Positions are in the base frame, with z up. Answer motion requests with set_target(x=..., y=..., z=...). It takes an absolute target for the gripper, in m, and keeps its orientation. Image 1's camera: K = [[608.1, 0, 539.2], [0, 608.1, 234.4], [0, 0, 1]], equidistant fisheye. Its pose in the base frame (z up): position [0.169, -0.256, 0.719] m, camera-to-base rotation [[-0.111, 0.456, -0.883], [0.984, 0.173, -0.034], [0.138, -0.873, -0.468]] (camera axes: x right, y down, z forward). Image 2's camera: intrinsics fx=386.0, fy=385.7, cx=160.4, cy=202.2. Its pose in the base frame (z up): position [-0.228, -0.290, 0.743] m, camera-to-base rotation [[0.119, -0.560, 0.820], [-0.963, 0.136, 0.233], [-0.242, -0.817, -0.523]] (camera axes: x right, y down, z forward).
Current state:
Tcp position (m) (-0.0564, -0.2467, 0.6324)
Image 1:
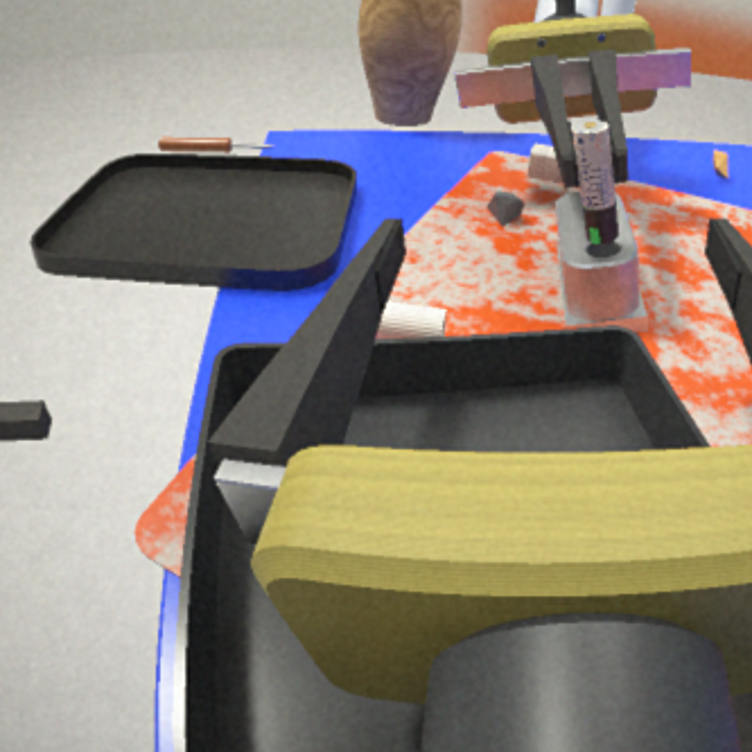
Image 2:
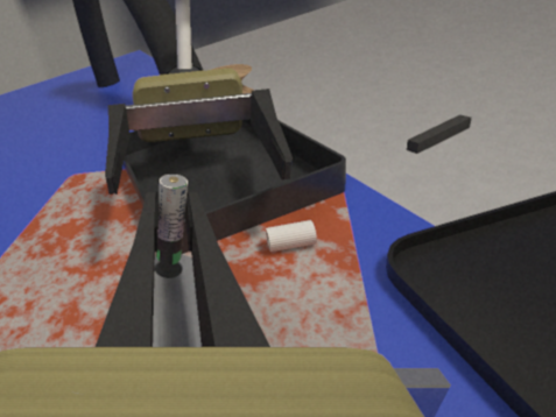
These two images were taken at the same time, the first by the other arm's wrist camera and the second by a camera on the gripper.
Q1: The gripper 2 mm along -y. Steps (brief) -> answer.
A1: Now at (-0.0564, -0.2467, 0.6324)
Move by (0.0000, -0.0020, 0.0000)
x: -0.0564 + 0.0000 = -0.0564
y: -0.2467 - 0.0020 = -0.2487
z: 0.6324 + 0.0000 = 0.6324
Final answer: set_target(x=-0.0564, y=-0.2487, z=0.6324)
